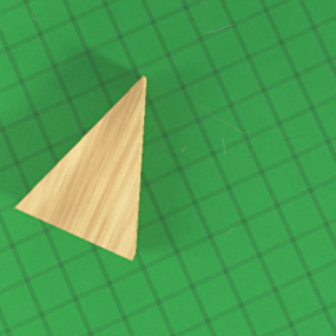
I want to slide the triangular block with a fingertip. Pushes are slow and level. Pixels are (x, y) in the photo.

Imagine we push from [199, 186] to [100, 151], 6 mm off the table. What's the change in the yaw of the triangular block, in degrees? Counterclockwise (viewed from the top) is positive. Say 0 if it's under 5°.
25
